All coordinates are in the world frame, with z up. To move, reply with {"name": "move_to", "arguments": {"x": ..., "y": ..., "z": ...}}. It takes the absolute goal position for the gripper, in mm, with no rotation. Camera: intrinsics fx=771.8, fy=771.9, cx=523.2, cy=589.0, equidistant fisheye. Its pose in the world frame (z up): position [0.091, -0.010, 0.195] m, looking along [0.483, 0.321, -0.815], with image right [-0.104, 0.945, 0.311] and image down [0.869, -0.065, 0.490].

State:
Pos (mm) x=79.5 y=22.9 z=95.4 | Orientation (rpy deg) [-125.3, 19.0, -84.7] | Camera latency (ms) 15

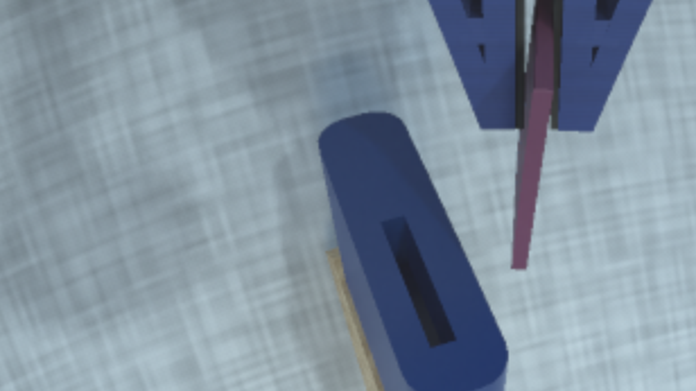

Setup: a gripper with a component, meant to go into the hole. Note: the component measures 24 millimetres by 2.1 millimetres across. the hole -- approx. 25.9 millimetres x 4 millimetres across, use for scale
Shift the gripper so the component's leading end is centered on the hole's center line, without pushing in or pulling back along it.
{"name": "move_to", "arguments": {"x": 84.9, "y": 7.5, "z": 95.7}}
